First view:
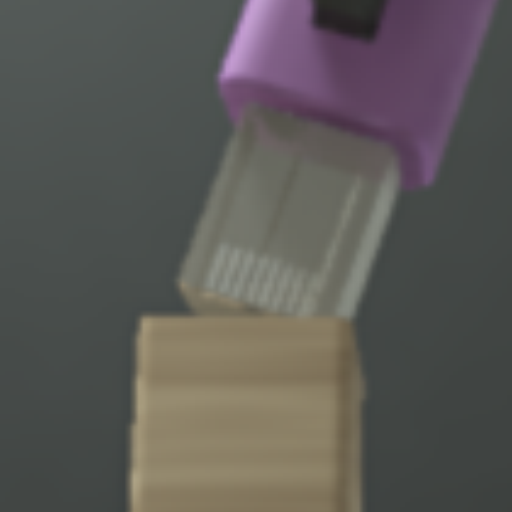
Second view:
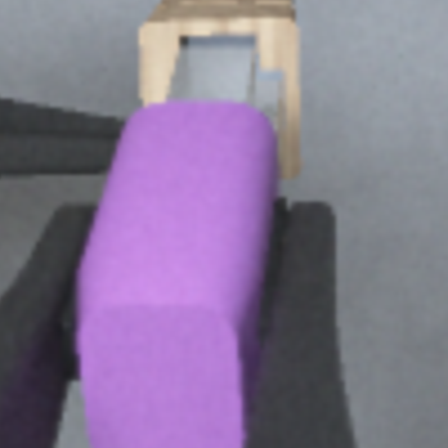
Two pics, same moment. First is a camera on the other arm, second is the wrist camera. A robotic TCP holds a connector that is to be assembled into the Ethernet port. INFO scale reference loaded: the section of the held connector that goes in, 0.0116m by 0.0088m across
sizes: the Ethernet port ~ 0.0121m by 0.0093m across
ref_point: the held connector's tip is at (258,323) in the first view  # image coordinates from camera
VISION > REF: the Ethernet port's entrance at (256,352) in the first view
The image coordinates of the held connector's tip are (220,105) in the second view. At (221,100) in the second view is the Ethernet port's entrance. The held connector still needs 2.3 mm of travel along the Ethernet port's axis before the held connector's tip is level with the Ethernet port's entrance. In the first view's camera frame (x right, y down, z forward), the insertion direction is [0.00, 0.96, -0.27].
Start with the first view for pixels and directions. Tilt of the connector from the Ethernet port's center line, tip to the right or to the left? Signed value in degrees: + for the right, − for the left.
-18
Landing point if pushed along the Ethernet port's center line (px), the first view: (257,352)
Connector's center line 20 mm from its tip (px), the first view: (347,80)
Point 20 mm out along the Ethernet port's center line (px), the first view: (265,104)

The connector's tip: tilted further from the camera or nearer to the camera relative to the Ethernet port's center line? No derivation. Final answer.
Further

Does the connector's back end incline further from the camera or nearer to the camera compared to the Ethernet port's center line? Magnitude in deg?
Nearer, 7°

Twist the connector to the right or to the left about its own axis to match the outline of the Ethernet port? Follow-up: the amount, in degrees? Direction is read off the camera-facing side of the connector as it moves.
0°
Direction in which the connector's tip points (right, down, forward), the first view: [-0.31, 0.93, -0.19]
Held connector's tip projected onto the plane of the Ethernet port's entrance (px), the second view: (221,101)
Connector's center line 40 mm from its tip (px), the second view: (165,372)

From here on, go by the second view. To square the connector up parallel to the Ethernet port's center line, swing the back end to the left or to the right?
Right
